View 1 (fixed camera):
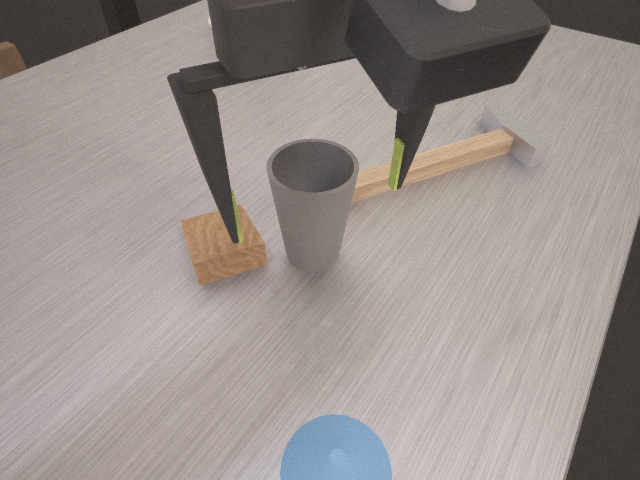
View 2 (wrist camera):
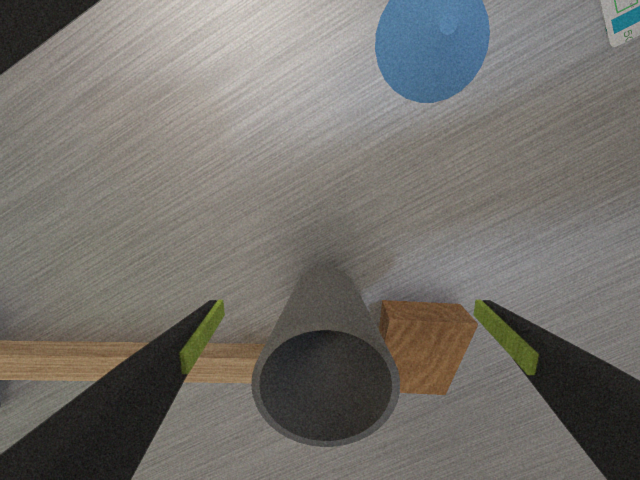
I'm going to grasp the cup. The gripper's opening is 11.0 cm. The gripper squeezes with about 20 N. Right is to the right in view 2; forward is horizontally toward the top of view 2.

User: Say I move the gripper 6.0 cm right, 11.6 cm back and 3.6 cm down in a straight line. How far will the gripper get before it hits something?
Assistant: About 3.1 cm
